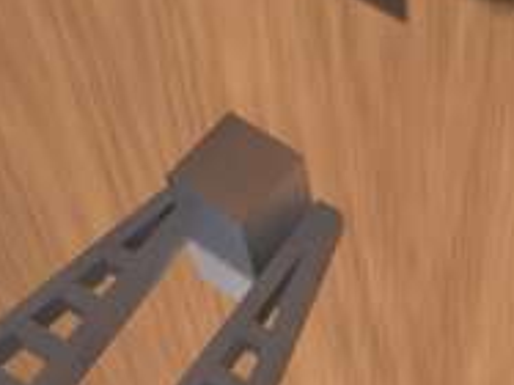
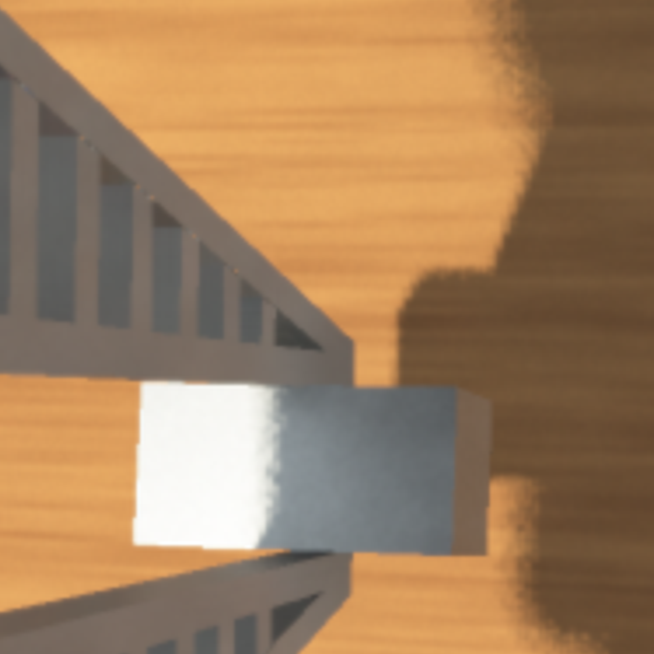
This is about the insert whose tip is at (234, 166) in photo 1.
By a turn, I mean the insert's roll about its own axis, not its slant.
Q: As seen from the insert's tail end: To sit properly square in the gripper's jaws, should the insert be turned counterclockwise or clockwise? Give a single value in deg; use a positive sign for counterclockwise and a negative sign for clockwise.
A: -5
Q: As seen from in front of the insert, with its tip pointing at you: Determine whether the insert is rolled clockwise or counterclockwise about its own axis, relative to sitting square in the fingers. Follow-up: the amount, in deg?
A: 5° clockwise
